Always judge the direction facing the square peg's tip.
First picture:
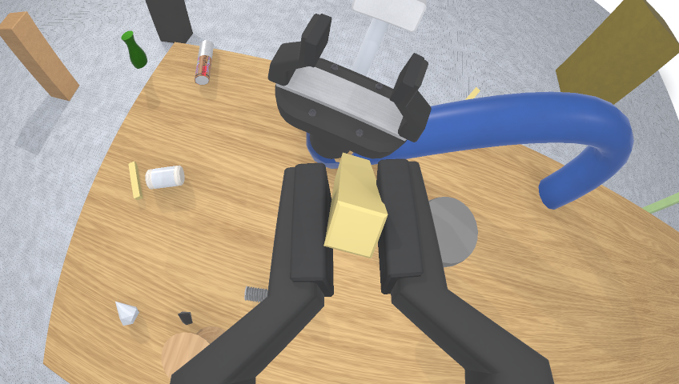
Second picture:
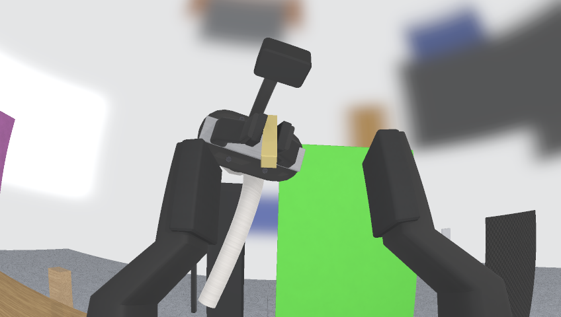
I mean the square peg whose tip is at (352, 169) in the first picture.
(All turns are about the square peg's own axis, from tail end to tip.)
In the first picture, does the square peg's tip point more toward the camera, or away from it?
away
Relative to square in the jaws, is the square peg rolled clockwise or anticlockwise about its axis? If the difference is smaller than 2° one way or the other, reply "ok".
anticlockwise
